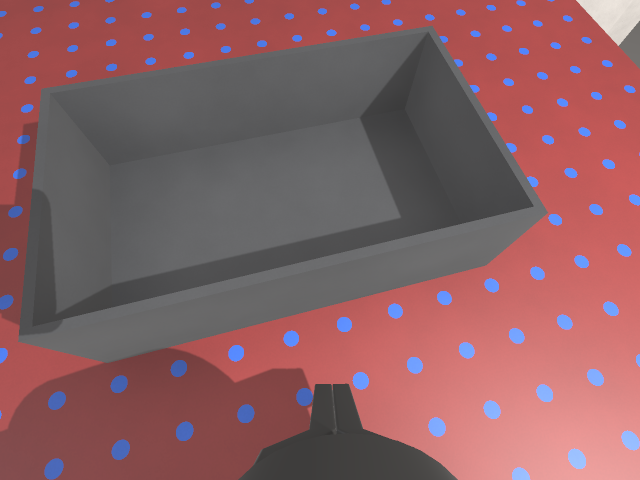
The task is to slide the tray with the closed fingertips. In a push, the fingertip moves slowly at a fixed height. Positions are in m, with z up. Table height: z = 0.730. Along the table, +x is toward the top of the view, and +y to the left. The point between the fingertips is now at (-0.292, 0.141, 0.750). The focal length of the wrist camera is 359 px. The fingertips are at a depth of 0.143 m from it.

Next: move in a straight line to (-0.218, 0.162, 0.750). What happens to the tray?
It slides along with almost no turn.
